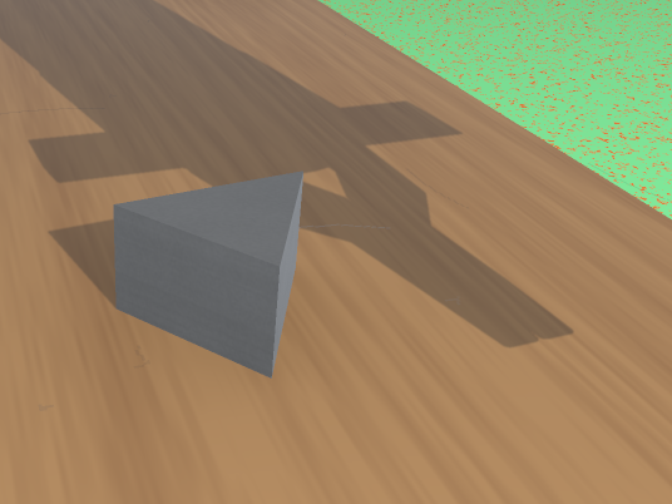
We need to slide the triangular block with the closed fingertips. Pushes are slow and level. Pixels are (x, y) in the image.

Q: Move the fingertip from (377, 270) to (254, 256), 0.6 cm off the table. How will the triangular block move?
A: It slides, and turns counterclockwise by about 40° (seen from above).
